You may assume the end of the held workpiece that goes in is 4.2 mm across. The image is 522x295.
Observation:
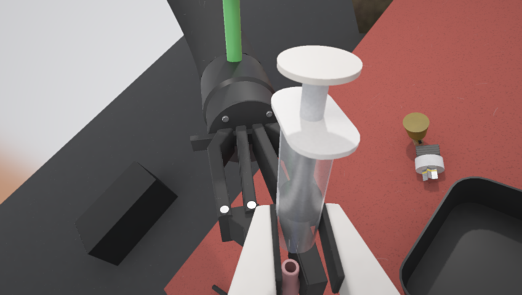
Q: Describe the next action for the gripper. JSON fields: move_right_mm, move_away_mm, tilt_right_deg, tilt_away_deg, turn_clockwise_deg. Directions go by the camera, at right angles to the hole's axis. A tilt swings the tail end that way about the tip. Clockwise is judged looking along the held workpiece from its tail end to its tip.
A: {"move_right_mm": 0.0, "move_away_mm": 0.0, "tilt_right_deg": 0, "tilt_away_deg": 0, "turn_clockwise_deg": 0}

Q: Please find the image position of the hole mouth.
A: (290, 266)

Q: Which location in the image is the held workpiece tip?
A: (292, 249)

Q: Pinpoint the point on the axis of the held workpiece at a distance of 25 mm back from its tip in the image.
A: (297, 212)

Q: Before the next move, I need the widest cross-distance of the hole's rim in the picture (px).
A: 12

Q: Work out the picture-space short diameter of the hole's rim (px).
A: 11

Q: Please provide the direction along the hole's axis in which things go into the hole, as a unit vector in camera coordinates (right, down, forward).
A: [0.00, 0.77, 0.64]

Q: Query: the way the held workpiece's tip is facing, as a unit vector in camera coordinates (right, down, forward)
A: [0.00, 0.77, 0.64]

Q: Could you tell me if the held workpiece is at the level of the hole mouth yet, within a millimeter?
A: no

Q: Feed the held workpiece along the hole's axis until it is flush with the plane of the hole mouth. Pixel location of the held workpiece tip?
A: (290, 266)
